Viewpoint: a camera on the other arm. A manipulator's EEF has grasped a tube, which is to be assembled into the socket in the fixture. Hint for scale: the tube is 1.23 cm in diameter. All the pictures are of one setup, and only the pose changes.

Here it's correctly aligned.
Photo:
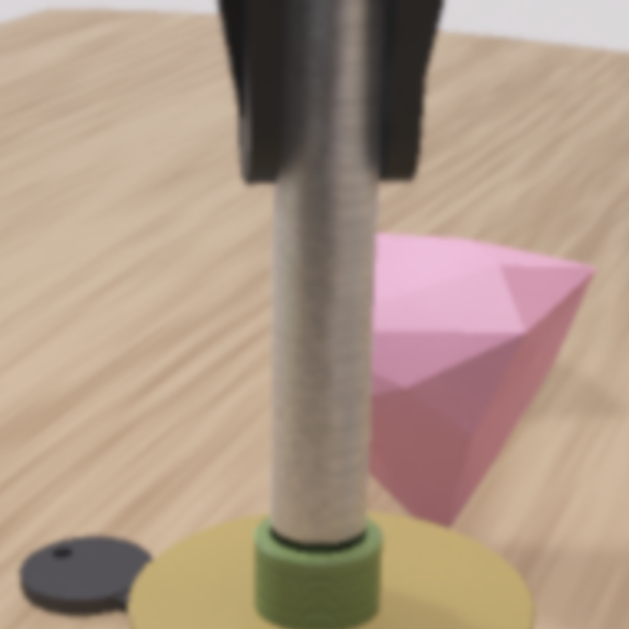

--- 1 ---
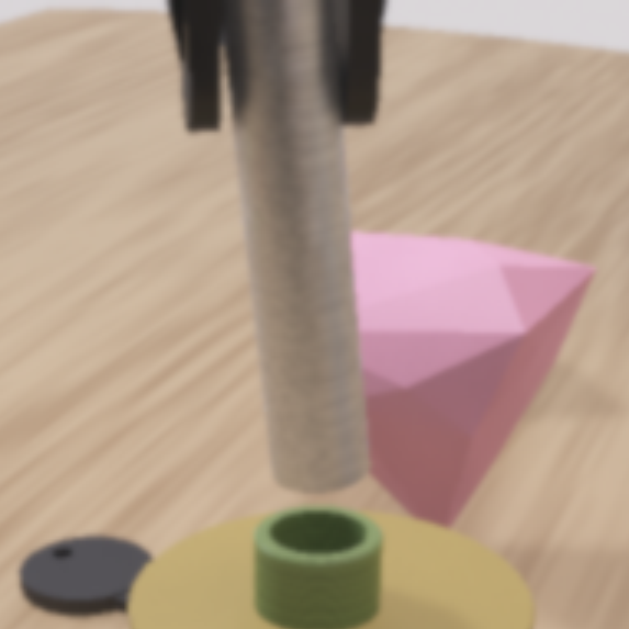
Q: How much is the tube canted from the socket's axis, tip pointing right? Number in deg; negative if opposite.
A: 6
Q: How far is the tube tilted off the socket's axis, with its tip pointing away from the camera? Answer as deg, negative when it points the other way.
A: 5
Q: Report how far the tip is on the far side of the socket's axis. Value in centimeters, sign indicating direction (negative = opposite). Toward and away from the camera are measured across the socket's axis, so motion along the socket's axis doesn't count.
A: -0.18
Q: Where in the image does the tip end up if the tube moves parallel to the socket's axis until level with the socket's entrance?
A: (319, 538)

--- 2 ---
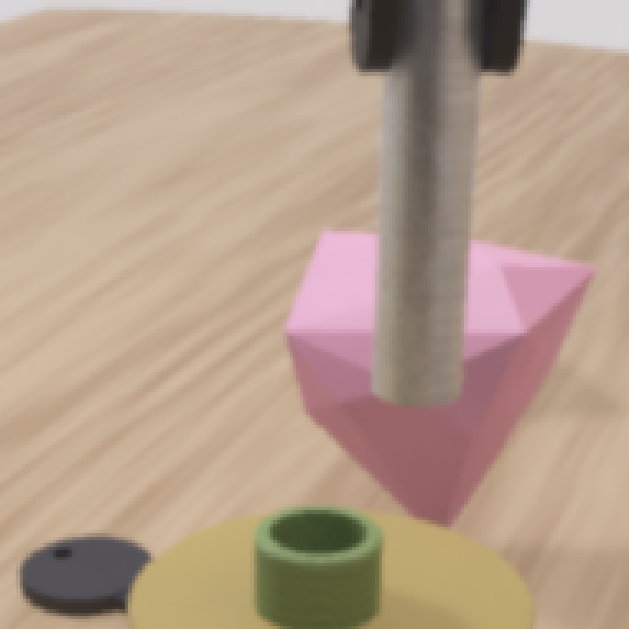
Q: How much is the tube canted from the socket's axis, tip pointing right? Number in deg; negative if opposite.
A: 0
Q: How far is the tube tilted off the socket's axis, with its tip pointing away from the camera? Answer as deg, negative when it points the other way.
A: 0
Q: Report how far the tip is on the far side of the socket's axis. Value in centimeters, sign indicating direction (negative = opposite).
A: 2.24
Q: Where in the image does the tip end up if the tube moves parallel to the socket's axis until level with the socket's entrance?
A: (412, 463)

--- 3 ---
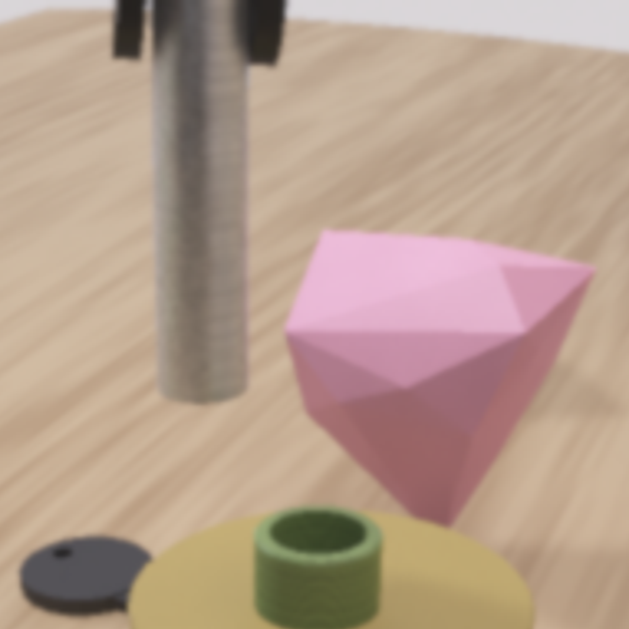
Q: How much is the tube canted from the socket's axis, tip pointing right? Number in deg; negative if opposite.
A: 0
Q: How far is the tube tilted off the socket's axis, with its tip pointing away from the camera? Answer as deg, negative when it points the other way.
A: 0
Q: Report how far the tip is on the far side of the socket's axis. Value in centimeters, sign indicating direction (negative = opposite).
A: 1.93
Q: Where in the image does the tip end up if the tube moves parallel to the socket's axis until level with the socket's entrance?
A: (204, 470)
